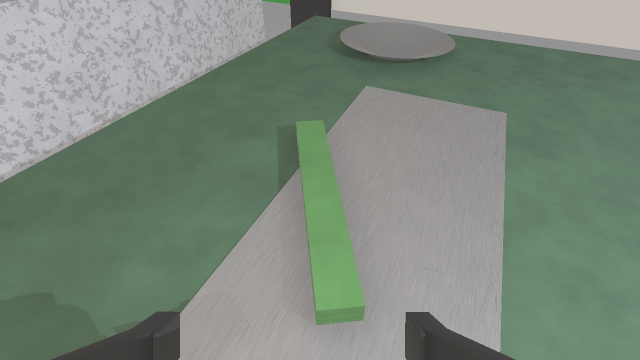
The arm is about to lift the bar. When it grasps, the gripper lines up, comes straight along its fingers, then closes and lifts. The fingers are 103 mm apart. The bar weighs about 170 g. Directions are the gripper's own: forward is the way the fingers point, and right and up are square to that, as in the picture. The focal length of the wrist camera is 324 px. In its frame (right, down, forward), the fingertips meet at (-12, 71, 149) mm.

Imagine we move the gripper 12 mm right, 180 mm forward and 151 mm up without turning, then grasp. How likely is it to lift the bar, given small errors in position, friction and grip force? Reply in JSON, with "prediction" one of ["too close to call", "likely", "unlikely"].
{"prediction": "unlikely"}

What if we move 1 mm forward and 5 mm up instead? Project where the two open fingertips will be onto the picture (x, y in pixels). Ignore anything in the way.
(181, 322) and (404, 322)

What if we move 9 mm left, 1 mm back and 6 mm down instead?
(160, 347) and (385, 347)
